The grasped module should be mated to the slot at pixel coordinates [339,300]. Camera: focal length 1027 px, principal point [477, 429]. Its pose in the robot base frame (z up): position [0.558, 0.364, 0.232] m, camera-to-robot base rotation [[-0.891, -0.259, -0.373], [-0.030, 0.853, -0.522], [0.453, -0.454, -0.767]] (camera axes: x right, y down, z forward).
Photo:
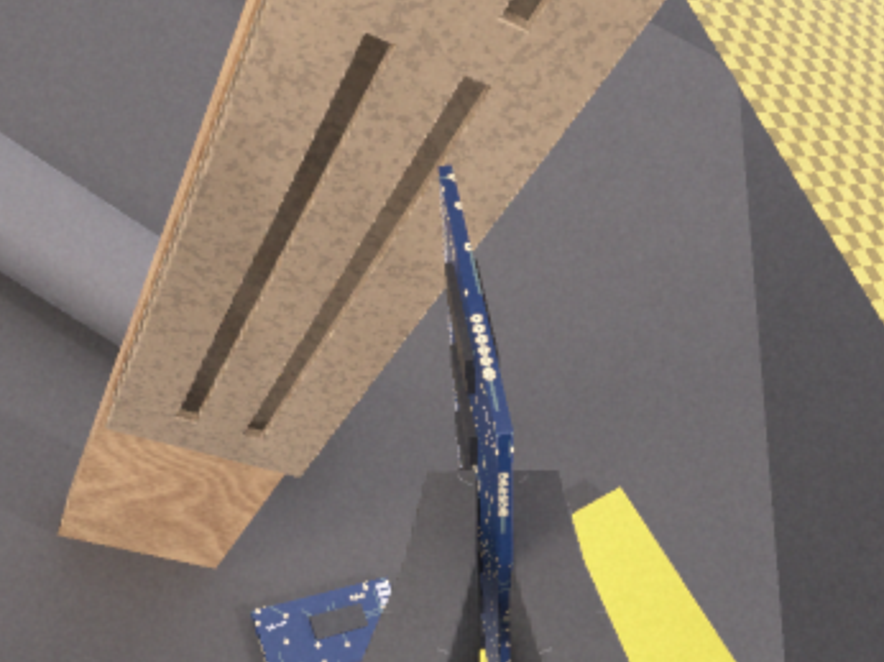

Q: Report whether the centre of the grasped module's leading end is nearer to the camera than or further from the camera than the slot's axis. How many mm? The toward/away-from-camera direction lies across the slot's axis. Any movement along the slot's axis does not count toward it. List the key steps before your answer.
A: Leading end at [458, 390], slot at [339, 300]
Gap along the axis ≈ 7.5 mm
Pushed straight in, it lands at [460, 348]
Its miss has a component of 36.3 px further from the camera
Scale that way ≈ 4.18 px/mm
Offset = 36.3 / 4.18 = 8.7 mm
Answer: further, 8.7 mm

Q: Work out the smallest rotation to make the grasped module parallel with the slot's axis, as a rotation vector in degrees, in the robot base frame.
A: [-8, 0, -9]

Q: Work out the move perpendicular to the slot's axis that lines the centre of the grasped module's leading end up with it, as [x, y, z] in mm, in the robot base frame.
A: [19.9, 0.0, 1.9]

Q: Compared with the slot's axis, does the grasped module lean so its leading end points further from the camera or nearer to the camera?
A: further

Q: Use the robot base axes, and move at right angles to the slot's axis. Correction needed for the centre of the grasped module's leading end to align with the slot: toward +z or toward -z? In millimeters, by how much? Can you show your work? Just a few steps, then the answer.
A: Move to the right ≈ -18.0 mm, along [-0.94, 0.00, 0.35]
Move further from the camera ≈ -8.7 mm, along [-0.35, 0.00, -0.94]
z: -18.0 × 0.35 + -8.7 × -0.94 = 1.9 mm
Answer: +z, 1.9 mm

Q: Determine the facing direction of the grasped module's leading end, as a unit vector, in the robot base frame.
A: [0.15, -0.98, -0.14]

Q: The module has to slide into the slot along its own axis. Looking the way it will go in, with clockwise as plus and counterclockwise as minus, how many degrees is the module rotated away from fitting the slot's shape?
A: -28°

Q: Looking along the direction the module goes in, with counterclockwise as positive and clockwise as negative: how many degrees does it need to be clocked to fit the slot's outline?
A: -28°

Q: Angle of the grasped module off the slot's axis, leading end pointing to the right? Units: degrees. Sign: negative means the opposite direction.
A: -11

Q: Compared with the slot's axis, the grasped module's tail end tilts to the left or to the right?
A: right

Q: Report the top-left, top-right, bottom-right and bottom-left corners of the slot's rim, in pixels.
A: [462, 79], [489, 91], [262, 438], [243, 434]

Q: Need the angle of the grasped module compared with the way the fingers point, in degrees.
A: 19 degrees

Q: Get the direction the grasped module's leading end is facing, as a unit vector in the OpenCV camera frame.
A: [-0.17, -0.81, 0.56]

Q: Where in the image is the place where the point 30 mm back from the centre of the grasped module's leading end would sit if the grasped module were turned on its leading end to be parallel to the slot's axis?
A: [449, 582]
